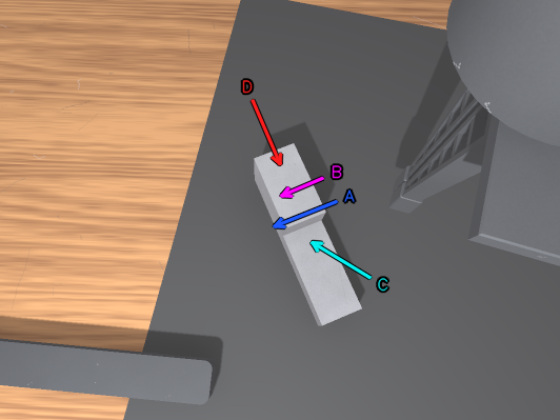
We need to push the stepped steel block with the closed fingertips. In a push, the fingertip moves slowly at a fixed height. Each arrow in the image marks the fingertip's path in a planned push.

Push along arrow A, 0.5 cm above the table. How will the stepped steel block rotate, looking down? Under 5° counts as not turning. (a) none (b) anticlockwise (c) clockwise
b
